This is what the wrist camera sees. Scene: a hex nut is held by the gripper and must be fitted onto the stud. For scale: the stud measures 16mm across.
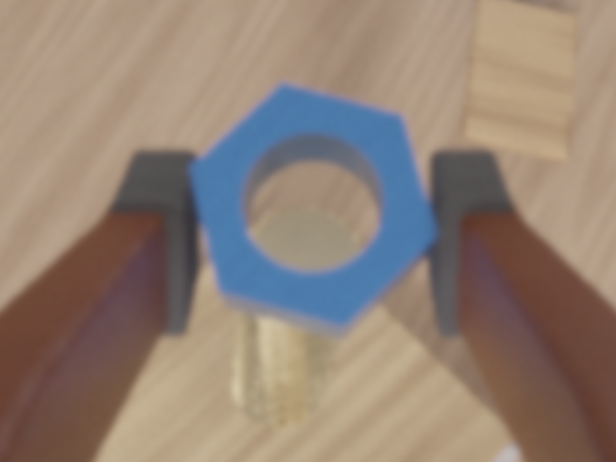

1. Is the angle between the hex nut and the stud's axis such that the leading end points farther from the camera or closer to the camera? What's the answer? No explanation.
farther
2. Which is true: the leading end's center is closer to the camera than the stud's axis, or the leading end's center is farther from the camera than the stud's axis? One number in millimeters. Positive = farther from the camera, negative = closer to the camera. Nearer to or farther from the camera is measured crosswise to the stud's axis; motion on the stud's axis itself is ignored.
0
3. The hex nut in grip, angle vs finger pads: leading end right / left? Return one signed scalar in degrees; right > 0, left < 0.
0
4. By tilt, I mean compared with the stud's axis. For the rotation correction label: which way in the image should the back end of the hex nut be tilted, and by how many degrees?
Right, 3°
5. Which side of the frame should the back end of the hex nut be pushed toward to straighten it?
Right
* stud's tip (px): (306, 258)
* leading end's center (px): (313, 224)
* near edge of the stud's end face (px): (294, 309)
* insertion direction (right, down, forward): [-0.11, 0.53, 0.84]
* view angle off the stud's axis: 24 degrees
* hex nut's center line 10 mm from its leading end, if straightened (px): (321, 189)
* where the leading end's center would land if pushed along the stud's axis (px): (306, 257)
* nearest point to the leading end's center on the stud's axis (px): (313, 225)
